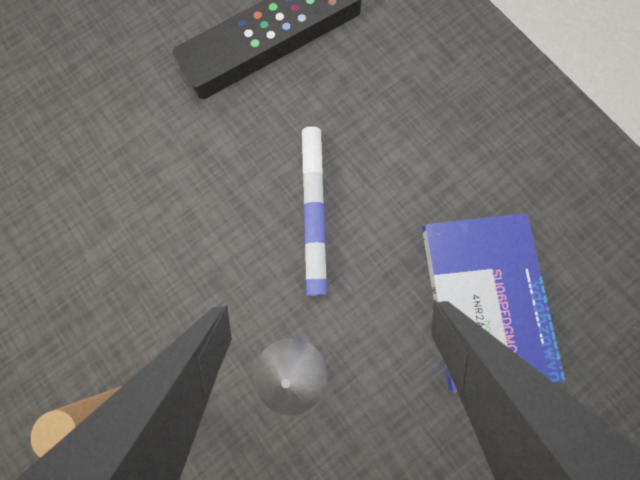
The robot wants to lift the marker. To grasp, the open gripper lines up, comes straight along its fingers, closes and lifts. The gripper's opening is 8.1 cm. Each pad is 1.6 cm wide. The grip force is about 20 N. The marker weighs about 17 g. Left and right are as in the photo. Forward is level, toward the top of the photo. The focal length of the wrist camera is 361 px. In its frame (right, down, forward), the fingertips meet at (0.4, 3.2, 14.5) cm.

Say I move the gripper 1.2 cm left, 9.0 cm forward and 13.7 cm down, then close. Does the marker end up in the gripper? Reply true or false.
true

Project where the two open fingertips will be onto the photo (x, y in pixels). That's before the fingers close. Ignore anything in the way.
(265, 205) and (364, 202)

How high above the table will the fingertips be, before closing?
1.1 cm

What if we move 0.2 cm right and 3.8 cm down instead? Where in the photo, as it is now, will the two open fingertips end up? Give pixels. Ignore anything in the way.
(254, 320) and (416, 316)

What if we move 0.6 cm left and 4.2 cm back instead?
(208, 434) and (422, 430)
